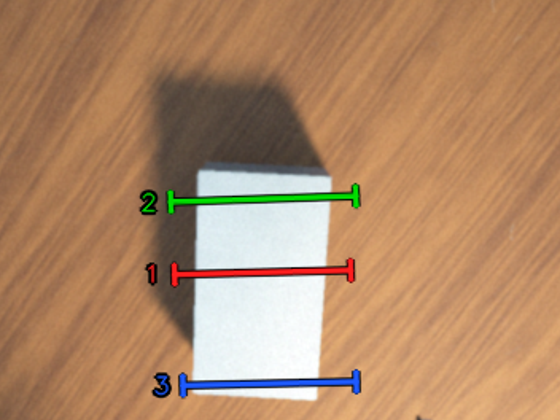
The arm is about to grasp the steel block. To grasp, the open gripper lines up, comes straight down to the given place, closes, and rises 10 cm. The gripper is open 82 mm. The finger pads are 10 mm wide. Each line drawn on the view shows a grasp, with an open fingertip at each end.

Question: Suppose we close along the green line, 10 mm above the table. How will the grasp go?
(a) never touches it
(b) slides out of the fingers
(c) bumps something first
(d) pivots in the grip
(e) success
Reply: d
